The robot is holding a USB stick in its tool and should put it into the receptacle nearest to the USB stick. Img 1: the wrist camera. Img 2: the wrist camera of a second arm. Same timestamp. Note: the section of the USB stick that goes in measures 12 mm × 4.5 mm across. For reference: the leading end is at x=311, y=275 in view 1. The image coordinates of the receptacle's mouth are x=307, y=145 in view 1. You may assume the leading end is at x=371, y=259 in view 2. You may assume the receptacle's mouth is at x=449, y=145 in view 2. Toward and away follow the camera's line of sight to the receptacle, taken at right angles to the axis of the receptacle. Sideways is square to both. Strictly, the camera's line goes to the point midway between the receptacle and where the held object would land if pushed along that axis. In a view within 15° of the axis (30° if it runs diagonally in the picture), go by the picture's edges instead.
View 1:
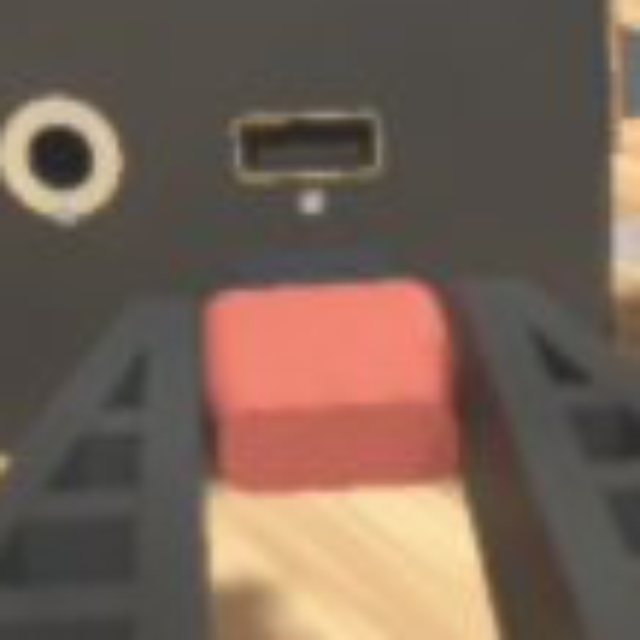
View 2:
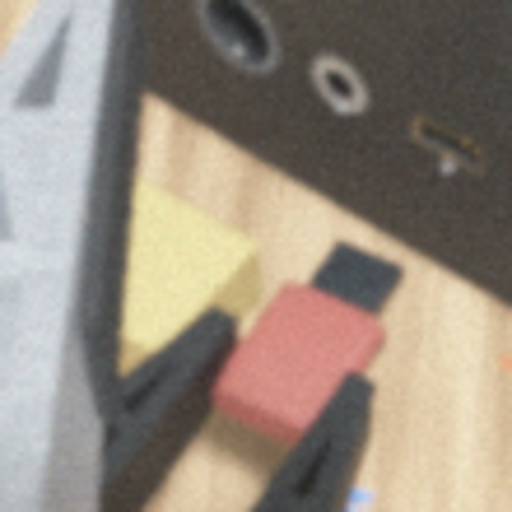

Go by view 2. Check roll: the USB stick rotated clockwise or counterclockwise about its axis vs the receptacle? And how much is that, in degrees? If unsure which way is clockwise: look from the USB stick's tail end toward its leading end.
Clockwise, 2°
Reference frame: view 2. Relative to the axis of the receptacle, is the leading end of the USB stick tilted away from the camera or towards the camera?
Away
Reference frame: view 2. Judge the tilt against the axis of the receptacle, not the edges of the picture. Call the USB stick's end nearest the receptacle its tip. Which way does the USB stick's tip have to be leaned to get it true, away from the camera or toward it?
Toward
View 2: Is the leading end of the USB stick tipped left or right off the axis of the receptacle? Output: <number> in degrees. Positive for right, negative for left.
-9
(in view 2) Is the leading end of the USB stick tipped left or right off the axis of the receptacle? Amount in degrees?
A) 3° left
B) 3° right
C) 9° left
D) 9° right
C
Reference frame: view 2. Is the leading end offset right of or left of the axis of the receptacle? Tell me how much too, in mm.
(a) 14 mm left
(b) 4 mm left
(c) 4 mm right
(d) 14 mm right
c
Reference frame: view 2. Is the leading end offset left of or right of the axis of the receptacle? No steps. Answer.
Right
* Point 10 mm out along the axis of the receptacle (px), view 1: x=294, y=181
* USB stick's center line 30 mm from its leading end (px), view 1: x=334, y=420
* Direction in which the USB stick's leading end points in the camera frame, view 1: [0.00, -0.43, 0.90]
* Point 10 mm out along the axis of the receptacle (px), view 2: x=413, y=181
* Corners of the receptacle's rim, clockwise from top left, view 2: x=419, y=118, x=481, y=152, x=479, y=172, x=418, y=139
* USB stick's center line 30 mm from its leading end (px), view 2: x=276, y=396
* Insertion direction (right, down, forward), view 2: [0.63, -0.54, 0.57]
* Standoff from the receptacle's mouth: 25 mm
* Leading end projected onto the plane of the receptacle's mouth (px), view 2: x=463, y=165
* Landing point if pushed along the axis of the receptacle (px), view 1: x=342, y=176
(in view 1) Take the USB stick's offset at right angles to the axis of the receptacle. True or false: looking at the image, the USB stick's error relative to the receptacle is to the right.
True
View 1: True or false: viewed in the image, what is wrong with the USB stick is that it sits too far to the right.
True
